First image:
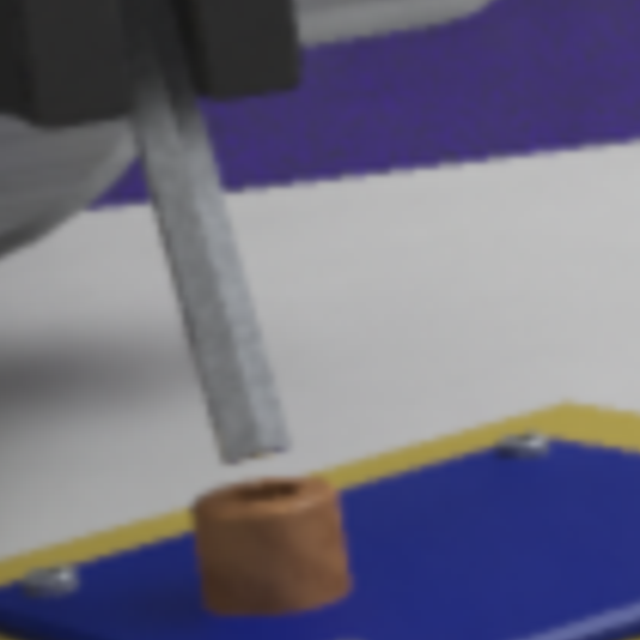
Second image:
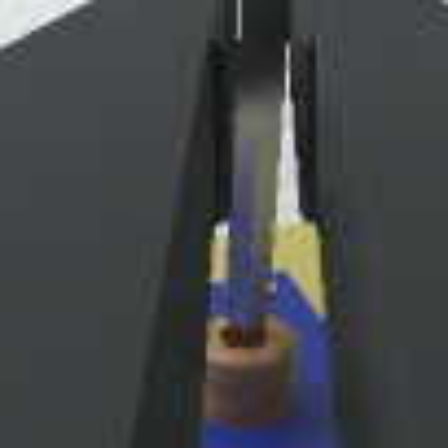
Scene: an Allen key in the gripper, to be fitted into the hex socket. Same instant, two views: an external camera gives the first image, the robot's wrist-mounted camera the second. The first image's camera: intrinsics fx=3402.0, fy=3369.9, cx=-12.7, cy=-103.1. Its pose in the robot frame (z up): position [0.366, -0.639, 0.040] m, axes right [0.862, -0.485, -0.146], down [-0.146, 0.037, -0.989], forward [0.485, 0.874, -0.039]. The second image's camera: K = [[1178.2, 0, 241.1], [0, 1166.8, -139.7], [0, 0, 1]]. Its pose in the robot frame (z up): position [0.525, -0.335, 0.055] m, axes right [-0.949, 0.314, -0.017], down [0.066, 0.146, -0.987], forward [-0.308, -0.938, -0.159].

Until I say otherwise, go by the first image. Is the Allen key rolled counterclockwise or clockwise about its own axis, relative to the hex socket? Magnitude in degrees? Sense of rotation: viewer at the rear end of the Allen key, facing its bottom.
Can't tell exactly from this view: somewhere between 24° clockwise and 11° counterclockwise. I'd look again from closer, or from another side.

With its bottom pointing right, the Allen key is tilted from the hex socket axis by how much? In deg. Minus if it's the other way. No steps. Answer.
7

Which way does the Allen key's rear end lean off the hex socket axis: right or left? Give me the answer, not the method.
Left

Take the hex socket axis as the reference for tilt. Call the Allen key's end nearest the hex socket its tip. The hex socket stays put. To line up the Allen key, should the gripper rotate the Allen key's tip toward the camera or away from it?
Rotate the tip 13° away from the camera.
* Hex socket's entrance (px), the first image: (262, 492)
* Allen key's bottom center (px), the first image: (257, 458)
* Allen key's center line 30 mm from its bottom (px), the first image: (145, 44)
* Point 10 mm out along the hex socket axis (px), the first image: (241, 351)
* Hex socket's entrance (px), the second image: (246, 335)
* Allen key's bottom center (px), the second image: (245, 313)
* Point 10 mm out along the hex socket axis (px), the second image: (244, 246)
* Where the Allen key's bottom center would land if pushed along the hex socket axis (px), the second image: (246, 335)
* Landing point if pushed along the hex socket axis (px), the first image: (262, 492)

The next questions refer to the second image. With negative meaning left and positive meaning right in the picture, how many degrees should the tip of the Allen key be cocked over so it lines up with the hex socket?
4°

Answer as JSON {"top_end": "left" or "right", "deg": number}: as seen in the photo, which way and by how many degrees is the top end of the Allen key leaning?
{"top_end": "right", "deg": 4}
